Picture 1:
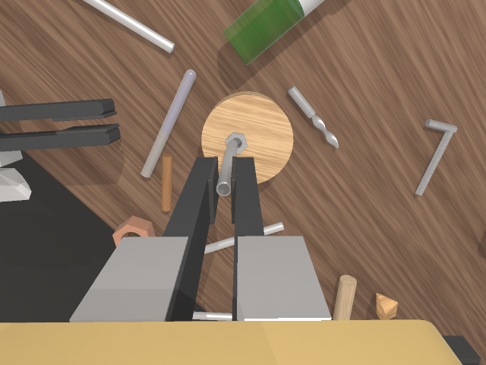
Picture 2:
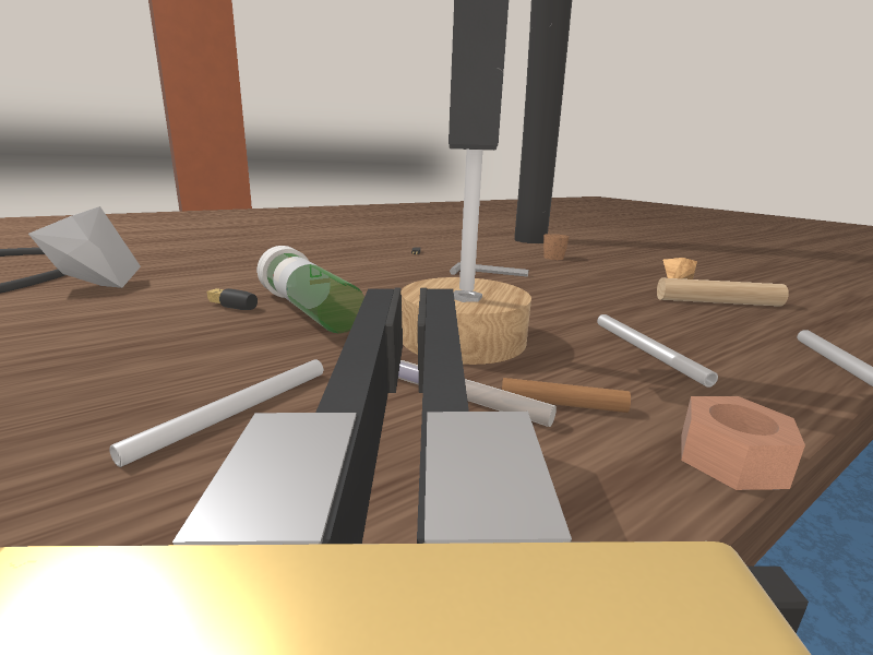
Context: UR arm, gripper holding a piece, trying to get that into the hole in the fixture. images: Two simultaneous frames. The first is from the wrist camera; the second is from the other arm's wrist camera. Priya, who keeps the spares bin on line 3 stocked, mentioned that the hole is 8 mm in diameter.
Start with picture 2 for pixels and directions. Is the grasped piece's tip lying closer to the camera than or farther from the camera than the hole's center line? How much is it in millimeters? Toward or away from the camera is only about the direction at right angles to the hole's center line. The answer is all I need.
Closer, 2.8 mm
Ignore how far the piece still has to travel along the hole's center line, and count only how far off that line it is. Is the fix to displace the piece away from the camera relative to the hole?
Yes
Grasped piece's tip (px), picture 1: [232, 144]
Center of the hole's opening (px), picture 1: [236, 143]
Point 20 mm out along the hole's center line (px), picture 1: [236, 150]
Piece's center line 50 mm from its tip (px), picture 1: [228, 165]
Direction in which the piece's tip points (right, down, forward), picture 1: [0.02, -0.37, 0.93]
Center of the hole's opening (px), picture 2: [466, 294]
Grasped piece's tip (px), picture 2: [466, 288]
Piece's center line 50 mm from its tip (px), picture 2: [472, 190]
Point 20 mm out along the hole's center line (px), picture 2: [468, 257]
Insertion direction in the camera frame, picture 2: [-0.03, 0.94, 0.34]
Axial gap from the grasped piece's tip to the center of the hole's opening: 3.8 mm
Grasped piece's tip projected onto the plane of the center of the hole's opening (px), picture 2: [466, 295]
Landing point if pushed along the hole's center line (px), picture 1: [232, 143]
